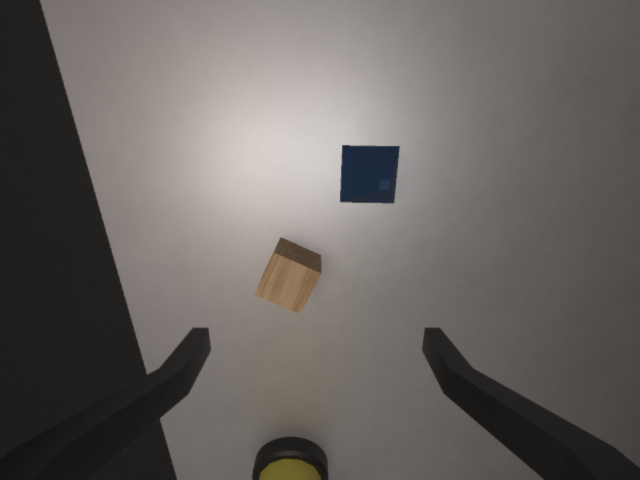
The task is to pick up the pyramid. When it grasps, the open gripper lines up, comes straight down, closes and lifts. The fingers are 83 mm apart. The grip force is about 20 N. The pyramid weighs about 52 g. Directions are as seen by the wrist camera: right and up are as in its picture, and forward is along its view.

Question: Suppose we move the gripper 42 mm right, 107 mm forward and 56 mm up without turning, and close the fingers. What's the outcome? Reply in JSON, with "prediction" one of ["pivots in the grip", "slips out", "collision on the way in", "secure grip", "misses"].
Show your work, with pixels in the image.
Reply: Open fingertips: (319, 216) and (429, 216)
Their height above the table: 44 mm
Way in: clear.
Between the pads: nothing. They close 11 mm to the side of it.
Answer: {"prediction": "misses"}

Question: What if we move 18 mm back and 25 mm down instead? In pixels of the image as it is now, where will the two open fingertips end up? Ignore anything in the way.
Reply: (189, 434) and (441, 433)

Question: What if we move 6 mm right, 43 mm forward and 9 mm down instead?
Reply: (250, 329) and (405, 329)
